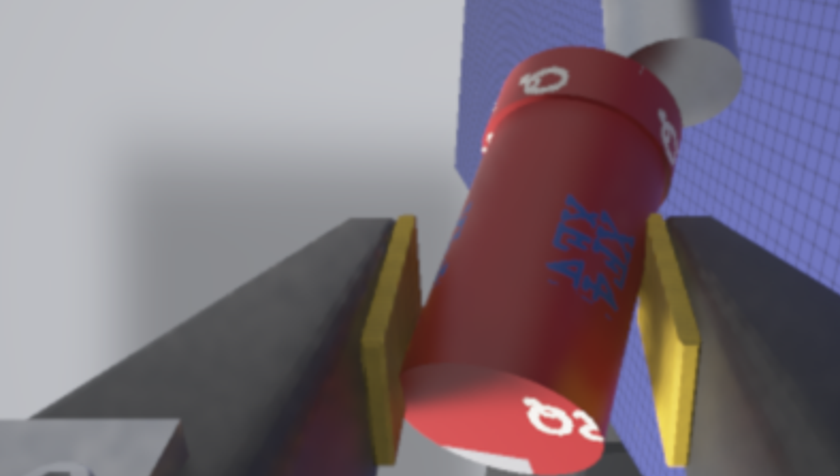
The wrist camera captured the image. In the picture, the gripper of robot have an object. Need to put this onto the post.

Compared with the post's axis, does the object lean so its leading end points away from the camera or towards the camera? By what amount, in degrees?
away, 7.5 deg

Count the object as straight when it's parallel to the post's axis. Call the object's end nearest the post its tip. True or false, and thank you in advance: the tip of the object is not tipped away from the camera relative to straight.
False

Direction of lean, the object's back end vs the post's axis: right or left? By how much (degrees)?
left, 13.8 deg

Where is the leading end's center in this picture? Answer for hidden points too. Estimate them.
(590, 119)

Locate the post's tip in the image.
(674, 86)

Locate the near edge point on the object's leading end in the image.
(583, 44)

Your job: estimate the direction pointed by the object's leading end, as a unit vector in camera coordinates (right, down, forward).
[0.26, -0.79, 0.56]

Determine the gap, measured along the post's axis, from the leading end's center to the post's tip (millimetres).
6.0 mm

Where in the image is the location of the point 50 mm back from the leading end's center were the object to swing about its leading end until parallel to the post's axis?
(605, 444)

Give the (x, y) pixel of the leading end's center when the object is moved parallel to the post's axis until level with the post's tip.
(588, 88)

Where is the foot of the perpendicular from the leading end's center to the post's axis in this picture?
(678, 117)
